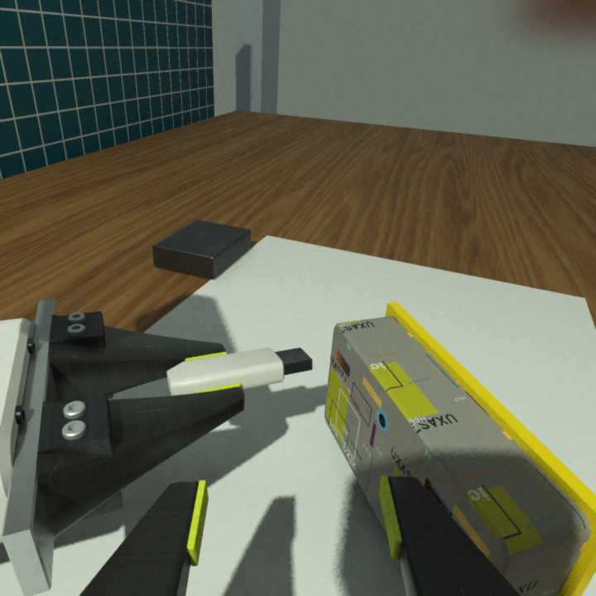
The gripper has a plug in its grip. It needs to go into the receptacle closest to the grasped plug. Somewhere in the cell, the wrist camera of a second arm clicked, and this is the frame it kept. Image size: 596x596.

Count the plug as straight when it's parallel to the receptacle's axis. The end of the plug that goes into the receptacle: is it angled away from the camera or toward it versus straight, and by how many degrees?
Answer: Away from the camera, 2°
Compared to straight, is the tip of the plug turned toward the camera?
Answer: No
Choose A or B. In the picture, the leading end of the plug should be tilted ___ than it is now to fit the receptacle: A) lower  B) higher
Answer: A
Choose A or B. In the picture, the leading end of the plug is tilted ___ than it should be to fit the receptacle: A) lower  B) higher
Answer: B
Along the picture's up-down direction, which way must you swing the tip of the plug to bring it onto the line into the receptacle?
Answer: Downward
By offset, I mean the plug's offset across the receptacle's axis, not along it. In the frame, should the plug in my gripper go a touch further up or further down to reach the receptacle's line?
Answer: down
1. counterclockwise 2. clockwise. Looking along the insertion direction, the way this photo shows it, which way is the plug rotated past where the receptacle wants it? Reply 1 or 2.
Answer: 1
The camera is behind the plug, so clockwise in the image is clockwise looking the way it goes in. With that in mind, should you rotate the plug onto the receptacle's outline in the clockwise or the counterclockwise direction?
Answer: Rotate it in the clockwise direction.
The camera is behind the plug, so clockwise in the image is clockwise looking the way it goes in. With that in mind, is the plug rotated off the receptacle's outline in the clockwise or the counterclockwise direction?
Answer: It's rotated off in the counterclockwise direction.
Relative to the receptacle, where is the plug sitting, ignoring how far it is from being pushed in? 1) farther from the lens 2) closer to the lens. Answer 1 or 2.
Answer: 2
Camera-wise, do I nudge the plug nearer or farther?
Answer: farther
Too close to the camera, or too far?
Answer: Too close.
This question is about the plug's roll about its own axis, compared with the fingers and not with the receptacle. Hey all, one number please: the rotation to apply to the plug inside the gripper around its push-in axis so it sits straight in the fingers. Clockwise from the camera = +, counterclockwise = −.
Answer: 12°
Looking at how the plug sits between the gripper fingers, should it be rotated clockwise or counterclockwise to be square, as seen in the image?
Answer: Clockwise
